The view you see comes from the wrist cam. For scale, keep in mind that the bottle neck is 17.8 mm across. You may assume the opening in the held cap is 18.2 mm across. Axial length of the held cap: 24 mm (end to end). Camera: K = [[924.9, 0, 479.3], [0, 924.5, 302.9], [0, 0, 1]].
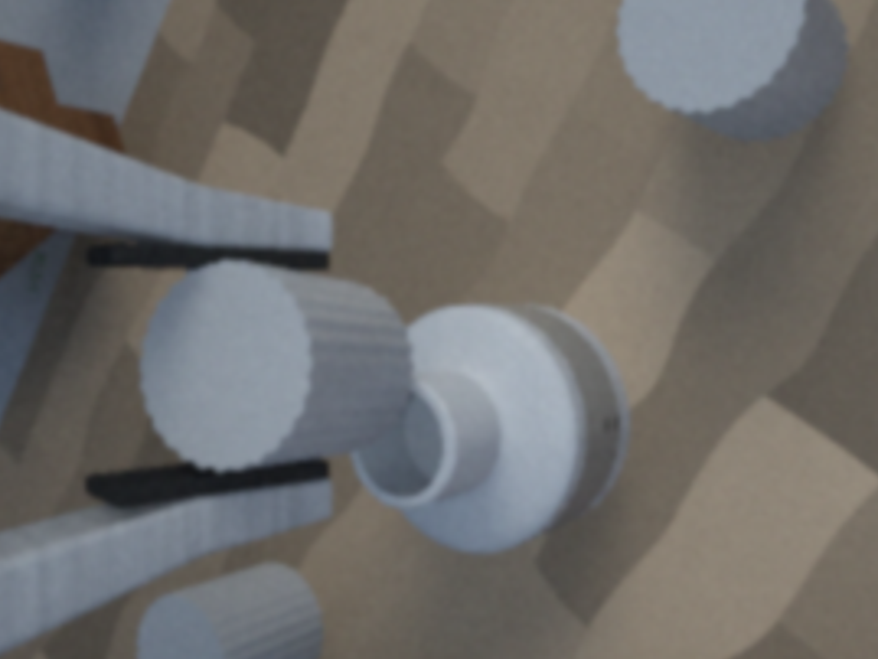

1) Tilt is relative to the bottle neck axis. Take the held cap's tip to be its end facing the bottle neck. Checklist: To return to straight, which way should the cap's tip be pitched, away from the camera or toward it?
The tip should be pitched 11° toward the camera.

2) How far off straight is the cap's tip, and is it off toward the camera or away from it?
11°, away from the camera

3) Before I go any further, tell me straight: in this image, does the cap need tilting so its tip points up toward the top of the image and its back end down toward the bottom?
Yes

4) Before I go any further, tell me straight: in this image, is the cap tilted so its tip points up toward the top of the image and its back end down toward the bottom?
No

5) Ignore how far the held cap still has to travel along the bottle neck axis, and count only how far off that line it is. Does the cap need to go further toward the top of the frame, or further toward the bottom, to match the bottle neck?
Further toward the bottom

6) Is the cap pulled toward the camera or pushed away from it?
pushed

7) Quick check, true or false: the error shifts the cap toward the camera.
False

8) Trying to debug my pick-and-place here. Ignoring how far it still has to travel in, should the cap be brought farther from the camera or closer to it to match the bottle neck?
Closer
